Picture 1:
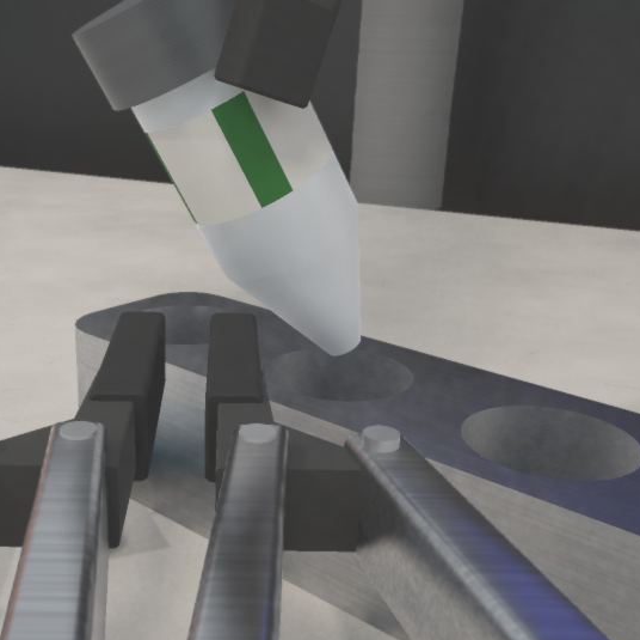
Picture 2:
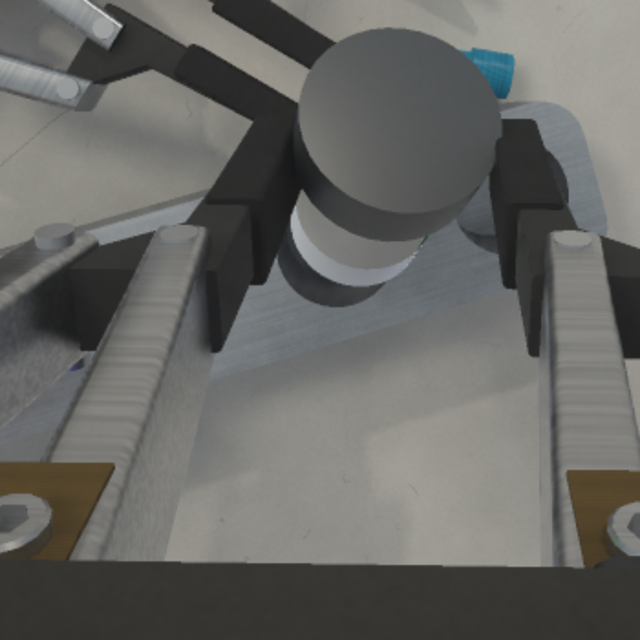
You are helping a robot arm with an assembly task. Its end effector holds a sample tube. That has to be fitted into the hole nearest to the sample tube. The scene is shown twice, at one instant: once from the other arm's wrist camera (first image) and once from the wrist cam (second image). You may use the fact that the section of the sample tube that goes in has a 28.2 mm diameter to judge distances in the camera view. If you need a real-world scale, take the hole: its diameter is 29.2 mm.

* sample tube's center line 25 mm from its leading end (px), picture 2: [357, 222]
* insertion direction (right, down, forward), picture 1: [-0.01, 0.94, 0.33]
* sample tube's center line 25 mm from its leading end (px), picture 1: [289, 239]
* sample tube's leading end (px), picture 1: [344, 344]
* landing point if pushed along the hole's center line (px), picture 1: [342, 369]
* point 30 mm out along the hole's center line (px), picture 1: [347, 223]
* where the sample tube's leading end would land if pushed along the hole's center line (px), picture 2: [342, 255]
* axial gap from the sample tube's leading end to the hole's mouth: 5.1 mm
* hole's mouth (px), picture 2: [337, 247]
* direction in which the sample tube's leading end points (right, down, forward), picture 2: [-0.22, 0.42, 0.88]
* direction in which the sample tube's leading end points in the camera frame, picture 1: [0.46, 0.80, 0.39]
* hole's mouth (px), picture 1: [339, 372]

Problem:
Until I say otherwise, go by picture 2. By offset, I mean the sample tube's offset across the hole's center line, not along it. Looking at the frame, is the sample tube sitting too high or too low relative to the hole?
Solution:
Too low

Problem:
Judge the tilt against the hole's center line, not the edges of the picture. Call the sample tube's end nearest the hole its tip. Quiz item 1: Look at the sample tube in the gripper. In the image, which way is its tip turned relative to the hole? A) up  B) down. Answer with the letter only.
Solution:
B

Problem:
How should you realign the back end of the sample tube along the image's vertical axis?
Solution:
Tilt it down
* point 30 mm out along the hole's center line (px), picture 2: [334, 270]
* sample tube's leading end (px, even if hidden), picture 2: [342, 258]

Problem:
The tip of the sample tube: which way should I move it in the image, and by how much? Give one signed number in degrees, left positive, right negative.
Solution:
-8°

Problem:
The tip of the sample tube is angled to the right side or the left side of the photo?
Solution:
It is angled to the left side.

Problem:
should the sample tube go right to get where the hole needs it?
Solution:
no

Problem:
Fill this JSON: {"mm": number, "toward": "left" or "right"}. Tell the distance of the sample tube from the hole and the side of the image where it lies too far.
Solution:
{"mm": 1.2, "toward": "right"}

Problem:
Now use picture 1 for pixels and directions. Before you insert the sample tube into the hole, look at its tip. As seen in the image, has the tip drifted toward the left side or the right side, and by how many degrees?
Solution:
The right side, 27 degrees

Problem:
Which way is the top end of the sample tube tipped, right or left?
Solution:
It's tipped left.
